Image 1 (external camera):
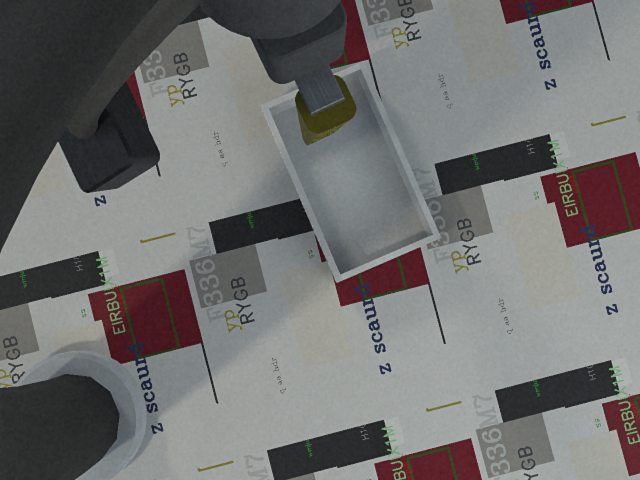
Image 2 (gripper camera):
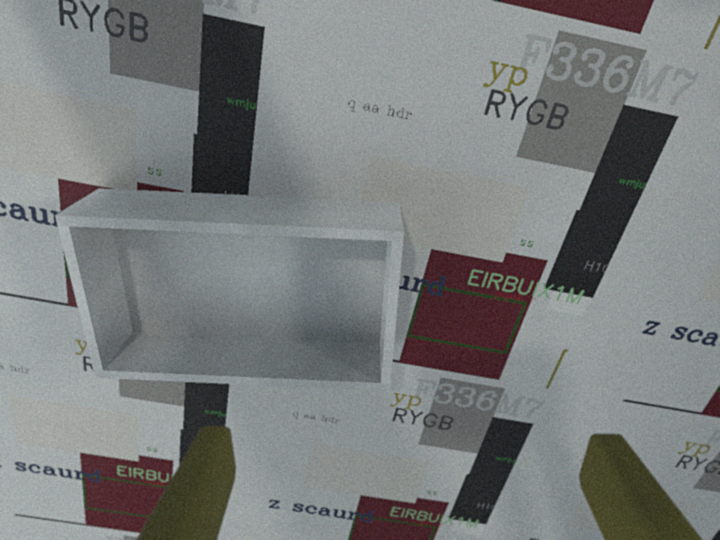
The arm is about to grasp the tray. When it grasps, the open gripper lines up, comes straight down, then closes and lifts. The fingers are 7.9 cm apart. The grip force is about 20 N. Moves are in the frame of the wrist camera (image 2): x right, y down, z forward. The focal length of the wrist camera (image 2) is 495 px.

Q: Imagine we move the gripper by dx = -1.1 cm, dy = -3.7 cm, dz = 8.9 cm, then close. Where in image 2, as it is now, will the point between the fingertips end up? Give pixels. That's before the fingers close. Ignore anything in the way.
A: (360, 280)

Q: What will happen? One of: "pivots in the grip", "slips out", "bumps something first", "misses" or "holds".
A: holds

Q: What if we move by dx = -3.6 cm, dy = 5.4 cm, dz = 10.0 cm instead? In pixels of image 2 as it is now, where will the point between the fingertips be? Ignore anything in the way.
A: (300, 492)

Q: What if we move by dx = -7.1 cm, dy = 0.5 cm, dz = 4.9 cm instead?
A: (174, 411)

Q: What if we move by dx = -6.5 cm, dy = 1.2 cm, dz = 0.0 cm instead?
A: (118, 506)

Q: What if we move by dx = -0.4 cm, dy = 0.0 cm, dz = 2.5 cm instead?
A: (383, 419)

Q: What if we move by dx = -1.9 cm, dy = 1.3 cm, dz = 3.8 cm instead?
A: (333, 449)

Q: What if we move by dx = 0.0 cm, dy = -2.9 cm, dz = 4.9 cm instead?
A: (393, 306)

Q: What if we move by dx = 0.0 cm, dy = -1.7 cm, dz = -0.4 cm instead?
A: (409, 381)
